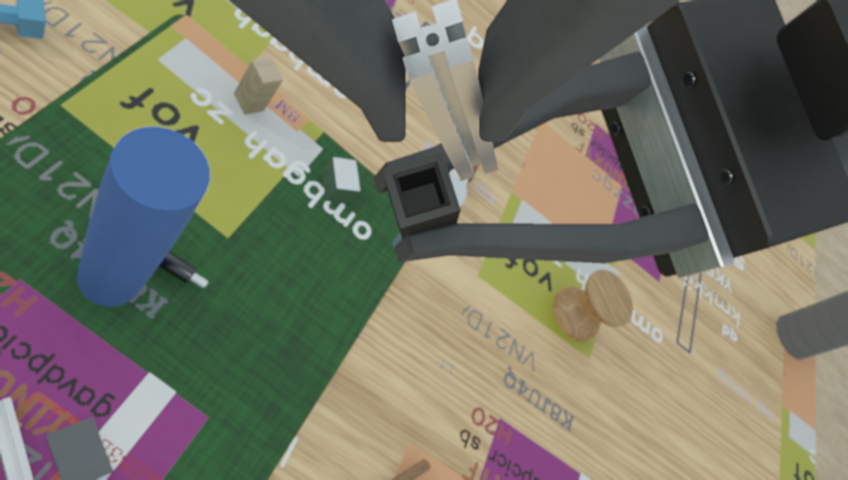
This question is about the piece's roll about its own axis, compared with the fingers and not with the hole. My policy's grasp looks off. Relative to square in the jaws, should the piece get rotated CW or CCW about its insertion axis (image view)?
CW
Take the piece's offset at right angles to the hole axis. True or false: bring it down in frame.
True
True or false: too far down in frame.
False
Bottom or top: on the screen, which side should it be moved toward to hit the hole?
bottom
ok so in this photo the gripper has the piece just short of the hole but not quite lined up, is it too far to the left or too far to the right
too far to the right
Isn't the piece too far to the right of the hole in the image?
Yes
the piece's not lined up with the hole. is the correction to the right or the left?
to the left
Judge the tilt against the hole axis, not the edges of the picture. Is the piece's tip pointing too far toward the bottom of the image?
No
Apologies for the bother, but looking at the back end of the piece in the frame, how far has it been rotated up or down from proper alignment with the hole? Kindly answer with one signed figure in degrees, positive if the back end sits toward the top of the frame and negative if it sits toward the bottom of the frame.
-2°
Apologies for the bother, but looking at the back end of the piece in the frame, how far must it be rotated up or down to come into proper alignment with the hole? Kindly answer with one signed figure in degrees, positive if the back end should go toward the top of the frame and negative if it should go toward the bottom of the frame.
+2°
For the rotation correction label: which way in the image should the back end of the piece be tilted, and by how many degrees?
Right, 9°
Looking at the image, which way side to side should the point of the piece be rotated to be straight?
Left
